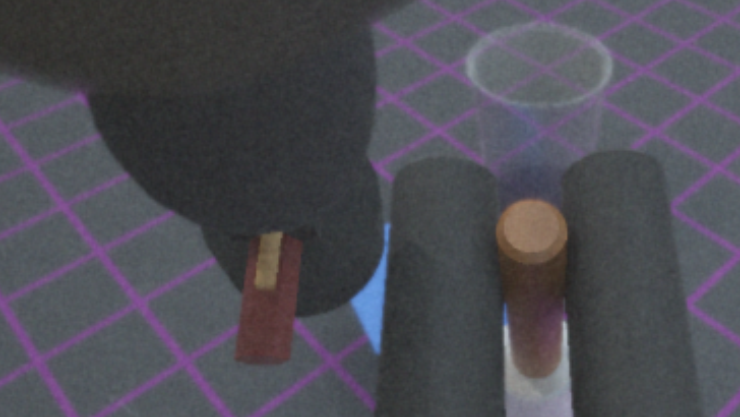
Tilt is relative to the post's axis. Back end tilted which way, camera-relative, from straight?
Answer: Toward the camera.
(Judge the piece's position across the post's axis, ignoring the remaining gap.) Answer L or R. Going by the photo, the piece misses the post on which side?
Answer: L
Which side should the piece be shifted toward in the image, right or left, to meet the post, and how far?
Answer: Right, 21.2 mm
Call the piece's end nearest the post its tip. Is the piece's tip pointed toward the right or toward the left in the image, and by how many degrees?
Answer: Toward the left, 5°
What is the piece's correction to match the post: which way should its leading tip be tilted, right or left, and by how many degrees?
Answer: Right, 5 degrees
